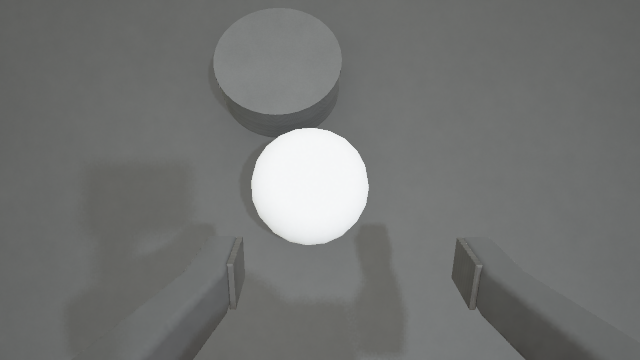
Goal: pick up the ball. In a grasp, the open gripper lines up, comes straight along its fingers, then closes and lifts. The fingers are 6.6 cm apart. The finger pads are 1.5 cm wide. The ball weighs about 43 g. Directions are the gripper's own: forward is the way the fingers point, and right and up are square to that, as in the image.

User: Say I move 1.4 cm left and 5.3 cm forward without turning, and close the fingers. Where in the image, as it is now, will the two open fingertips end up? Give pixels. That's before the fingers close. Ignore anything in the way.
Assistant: [231, 195] and [383, 196]

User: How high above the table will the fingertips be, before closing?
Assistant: 2.7 cm

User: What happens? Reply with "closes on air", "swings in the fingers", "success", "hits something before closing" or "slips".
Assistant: success

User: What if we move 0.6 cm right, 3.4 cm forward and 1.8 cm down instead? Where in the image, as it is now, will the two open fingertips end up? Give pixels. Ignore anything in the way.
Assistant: [275, 253] and [437, 254]

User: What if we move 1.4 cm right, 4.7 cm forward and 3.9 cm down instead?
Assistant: [295, 280] and [440, 281]

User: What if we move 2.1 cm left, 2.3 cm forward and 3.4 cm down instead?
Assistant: [205, 303] and [373, 303]

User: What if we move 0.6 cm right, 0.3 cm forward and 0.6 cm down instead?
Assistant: [265, 268] and [467, 268]
